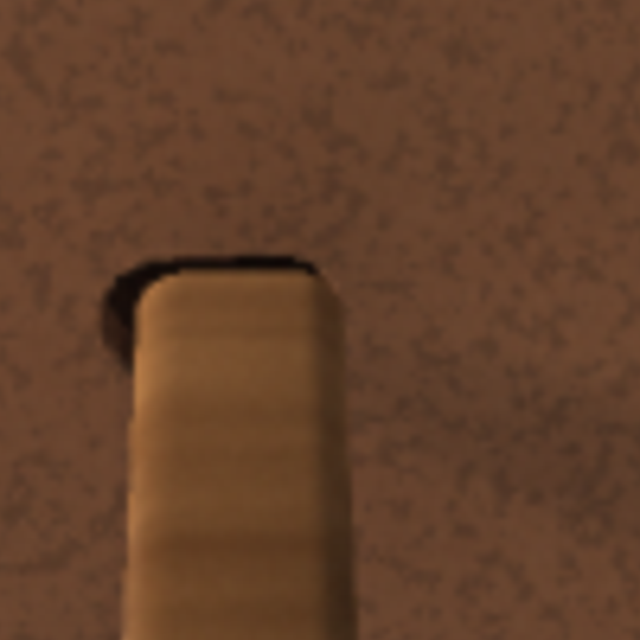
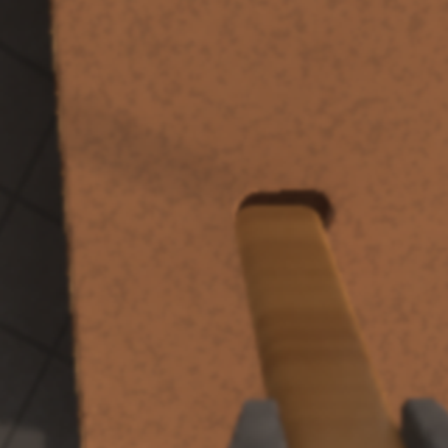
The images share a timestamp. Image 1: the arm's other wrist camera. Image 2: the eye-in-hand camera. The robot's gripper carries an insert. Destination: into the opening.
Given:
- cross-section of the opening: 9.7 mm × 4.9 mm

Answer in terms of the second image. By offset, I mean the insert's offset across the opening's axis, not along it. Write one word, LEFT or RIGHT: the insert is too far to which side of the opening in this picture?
LEFT

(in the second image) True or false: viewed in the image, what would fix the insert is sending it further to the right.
True

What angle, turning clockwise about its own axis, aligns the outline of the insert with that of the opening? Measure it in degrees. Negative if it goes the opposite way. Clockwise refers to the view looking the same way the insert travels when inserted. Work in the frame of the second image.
-3

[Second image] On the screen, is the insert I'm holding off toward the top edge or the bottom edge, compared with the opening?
bottom

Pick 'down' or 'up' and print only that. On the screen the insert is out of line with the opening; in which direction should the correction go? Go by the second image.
up
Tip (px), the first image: (240, 316)
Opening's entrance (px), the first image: (220, 317)
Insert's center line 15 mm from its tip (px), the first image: (240, 481)
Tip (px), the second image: (276, 225)
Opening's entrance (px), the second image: (284, 214)
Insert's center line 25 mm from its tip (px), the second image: (295, 292)
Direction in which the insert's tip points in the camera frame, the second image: [-0.04, -0.34, 0.94]
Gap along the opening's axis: 1 mm
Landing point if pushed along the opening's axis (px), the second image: (276, 221)
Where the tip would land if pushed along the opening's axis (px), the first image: (240, 301)
